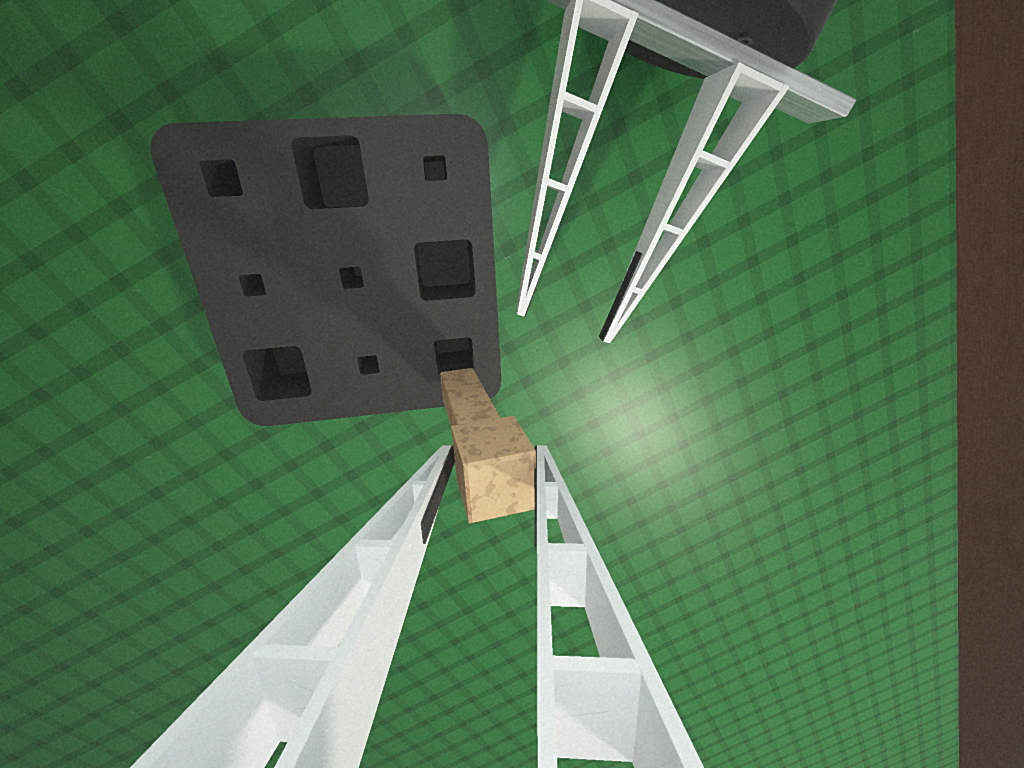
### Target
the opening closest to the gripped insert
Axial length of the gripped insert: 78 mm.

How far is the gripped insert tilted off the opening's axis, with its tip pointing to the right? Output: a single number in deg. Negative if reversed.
-6.4

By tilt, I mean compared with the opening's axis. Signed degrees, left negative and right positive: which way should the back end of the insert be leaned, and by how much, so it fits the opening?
-6.4°

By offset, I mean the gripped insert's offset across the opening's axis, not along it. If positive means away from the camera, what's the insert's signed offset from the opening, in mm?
+10.5 mm

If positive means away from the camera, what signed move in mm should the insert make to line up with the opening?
-10.5 mm

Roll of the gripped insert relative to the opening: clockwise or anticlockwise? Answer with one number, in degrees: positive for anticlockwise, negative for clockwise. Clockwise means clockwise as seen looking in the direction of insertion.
-0.5

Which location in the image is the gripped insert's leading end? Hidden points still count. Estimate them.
(458, 385)

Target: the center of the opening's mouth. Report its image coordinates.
(454, 356)

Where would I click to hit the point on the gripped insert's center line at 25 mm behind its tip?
(468, 409)

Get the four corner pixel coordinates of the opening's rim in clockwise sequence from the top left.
(433, 340), (471, 337), (474, 372), (438, 375)

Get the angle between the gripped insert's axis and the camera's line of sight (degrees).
24.7

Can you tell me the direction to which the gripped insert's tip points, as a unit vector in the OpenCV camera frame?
[-0.26, -0.39, 0.89]

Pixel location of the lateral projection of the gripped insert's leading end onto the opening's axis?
(455, 363)

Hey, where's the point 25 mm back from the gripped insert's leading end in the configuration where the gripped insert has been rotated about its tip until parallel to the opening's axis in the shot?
(461, 410)

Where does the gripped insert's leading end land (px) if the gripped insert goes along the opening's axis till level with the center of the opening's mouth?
(457, 377)
